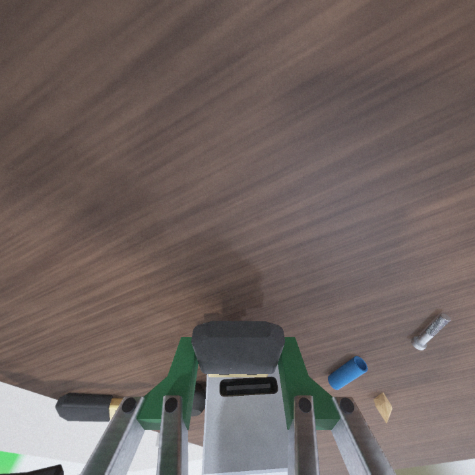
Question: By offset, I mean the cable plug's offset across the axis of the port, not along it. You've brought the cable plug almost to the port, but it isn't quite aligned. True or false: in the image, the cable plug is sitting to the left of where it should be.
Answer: True

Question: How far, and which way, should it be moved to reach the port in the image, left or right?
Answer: 6.3 mm right

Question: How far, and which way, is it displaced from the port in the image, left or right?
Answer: 6.3 mm left

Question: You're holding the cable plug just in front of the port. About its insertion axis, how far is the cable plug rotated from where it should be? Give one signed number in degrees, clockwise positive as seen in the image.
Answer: +3°

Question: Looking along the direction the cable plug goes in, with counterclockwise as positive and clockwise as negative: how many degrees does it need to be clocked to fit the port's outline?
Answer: 3°

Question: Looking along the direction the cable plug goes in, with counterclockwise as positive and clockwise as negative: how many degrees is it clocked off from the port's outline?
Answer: -3°

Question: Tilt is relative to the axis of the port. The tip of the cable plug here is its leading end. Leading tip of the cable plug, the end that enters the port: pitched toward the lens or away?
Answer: Away
